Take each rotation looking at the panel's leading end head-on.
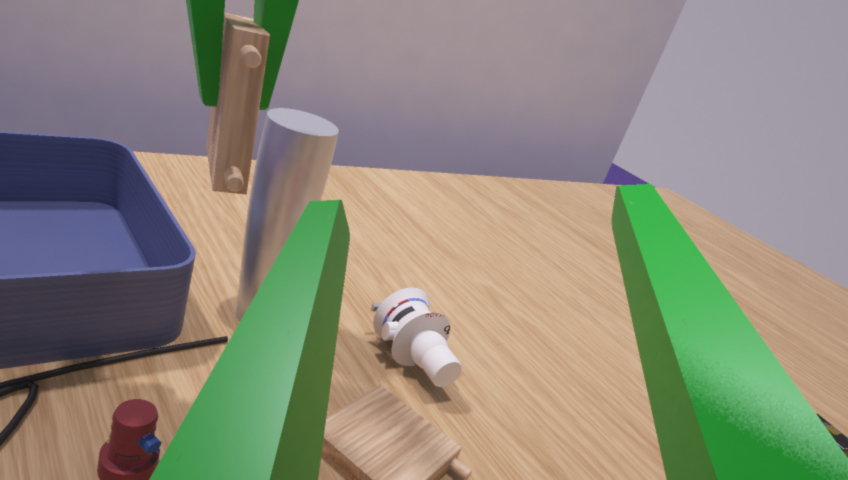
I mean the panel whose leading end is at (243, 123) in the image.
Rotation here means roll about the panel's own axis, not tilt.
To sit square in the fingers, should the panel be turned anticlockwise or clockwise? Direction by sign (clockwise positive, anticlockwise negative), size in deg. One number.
-4
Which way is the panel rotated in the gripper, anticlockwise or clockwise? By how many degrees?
4° clockwise
